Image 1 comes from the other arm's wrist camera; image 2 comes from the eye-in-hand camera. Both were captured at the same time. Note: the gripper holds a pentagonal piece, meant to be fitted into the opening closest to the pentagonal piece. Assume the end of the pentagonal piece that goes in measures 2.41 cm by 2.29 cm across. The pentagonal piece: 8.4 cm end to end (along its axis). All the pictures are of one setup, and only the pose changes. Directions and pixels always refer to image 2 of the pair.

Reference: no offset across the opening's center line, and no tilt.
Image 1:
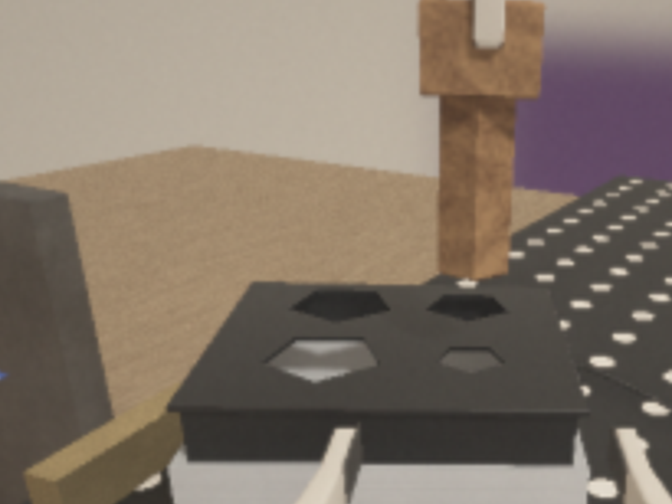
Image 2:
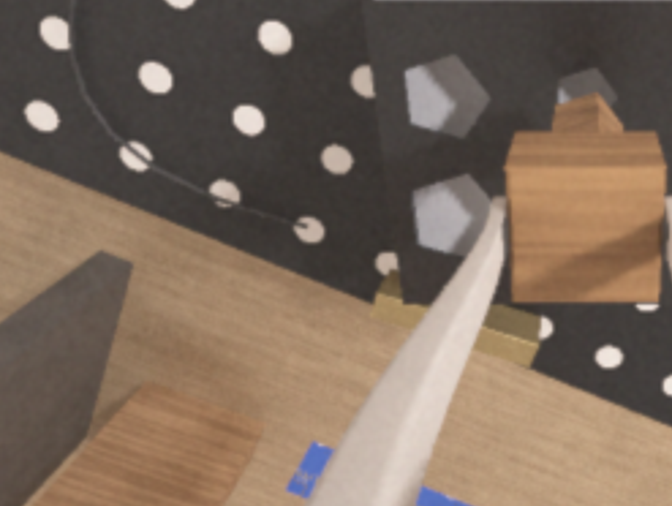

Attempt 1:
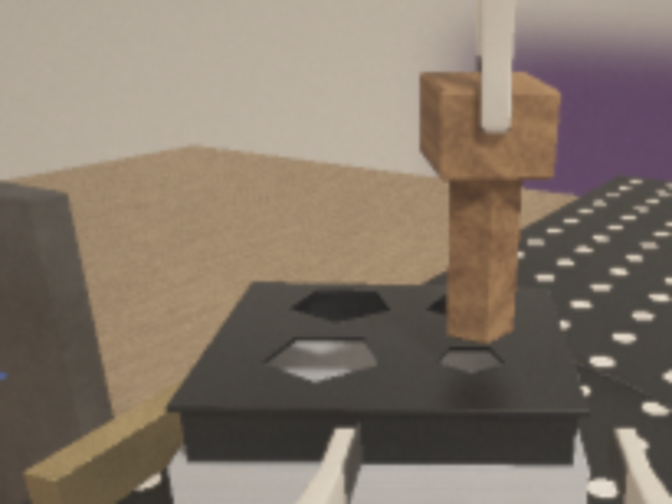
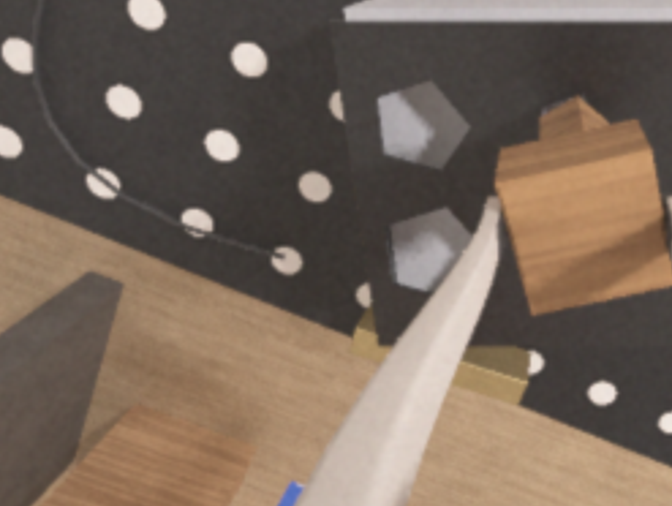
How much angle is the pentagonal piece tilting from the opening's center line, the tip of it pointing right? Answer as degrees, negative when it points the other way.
-3.4

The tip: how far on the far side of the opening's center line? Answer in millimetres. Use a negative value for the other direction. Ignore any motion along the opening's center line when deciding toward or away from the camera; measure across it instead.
-2.4
